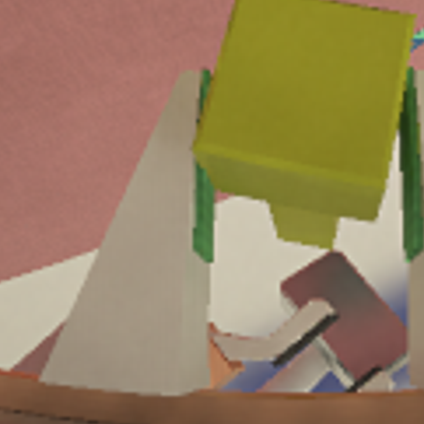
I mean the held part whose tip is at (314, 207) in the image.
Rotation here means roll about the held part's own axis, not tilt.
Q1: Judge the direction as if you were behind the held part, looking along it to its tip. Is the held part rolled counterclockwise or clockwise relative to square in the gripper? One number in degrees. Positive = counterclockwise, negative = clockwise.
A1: -12
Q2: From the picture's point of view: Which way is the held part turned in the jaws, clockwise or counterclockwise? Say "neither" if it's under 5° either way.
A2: Clockwise
